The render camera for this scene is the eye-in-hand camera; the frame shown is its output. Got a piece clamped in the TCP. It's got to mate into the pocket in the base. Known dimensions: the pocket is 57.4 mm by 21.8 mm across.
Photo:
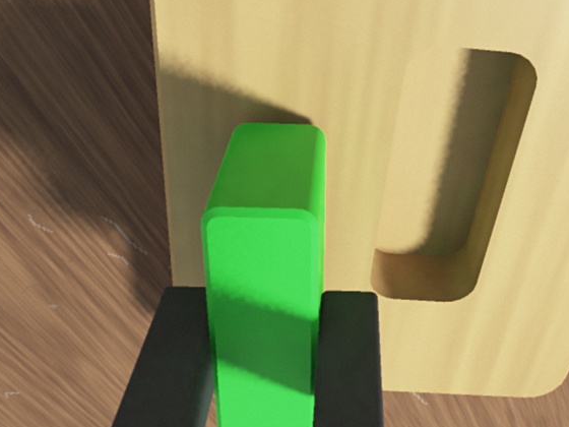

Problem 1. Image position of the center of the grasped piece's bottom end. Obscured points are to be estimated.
[281, 253]

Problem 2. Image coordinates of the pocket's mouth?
[444, 192]

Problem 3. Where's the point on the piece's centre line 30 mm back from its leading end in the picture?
[264, 359]

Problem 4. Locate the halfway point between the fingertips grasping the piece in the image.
[271, 319]

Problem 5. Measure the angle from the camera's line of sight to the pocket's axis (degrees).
39 deg

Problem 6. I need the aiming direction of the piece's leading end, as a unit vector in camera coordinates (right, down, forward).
[-0.01, -0.51, 0.86]

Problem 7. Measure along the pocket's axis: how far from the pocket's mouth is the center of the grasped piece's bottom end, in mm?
6.4 mm

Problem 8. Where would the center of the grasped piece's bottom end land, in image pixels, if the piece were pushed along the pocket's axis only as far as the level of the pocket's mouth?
[283, 230]

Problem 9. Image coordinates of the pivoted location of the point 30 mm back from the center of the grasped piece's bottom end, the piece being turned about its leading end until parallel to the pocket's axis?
[270, 388]

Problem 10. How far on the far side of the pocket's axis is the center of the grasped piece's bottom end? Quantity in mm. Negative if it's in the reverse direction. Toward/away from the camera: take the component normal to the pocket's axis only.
+7.7

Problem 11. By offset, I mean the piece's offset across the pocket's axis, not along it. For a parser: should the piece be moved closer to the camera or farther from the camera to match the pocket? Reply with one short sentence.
It should be moved closer to the camera.

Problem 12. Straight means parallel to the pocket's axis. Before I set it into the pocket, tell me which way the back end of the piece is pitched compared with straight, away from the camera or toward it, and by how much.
Toward the camera by 12°

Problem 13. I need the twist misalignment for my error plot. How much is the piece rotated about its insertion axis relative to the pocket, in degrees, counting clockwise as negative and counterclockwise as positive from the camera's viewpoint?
4°

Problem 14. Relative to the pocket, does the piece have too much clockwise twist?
No.

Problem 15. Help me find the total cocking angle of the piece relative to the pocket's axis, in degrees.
12 deg
